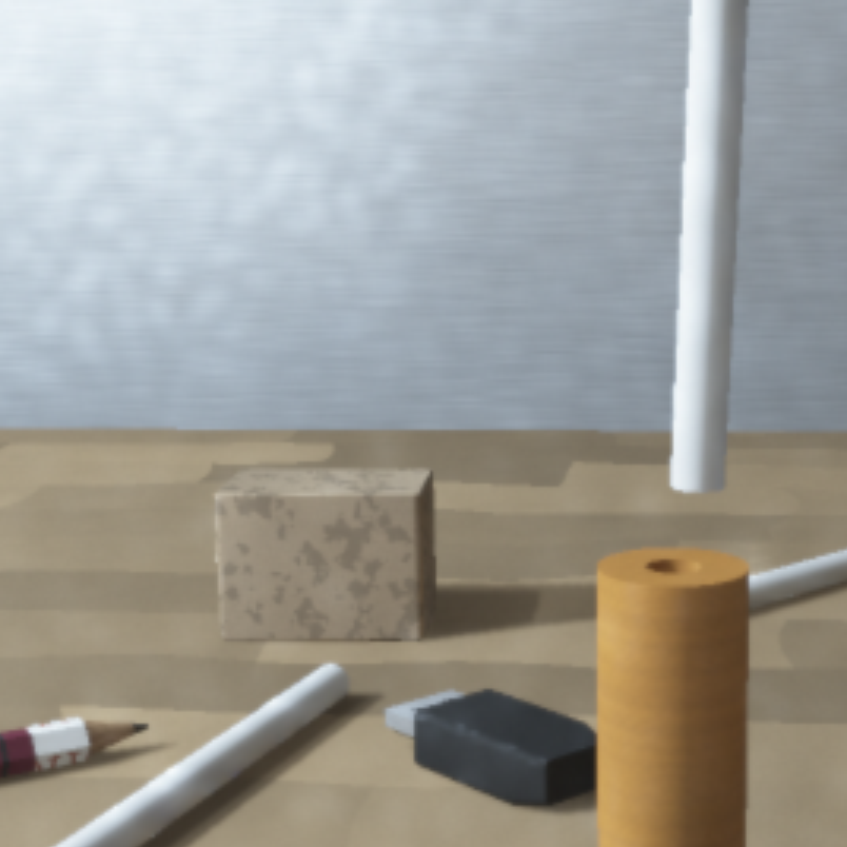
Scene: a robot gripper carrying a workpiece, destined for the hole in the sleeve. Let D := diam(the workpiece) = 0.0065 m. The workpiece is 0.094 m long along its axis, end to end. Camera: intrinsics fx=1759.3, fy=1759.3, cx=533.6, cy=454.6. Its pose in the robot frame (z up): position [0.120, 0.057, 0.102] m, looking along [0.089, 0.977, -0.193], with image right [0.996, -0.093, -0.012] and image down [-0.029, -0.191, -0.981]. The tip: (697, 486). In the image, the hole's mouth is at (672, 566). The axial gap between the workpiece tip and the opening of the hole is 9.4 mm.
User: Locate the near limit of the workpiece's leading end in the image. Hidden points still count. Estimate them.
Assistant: (697, 492)

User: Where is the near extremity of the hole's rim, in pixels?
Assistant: (672, 573)

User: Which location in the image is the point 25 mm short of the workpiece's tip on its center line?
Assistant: (707, 282)

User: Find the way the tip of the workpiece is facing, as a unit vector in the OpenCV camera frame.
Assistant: [-0.03, 0.98, 0.20]

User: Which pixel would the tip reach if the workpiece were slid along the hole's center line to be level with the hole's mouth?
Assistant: (697, 561)

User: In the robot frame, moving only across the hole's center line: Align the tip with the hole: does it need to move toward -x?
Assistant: yes

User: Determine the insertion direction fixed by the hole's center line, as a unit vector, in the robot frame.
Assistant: [0.00, 0.00, -1.00]

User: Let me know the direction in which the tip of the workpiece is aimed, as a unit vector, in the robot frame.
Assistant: [-0.04, 0.01, -1.00]

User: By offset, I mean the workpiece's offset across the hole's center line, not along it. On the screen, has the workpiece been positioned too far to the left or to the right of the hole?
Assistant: It has been positioned too far to the right.

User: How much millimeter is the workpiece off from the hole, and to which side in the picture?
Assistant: 3.0 mm to the right

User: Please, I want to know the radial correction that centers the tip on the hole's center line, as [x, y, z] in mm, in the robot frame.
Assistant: [-3.4, -2.1, 0.0]
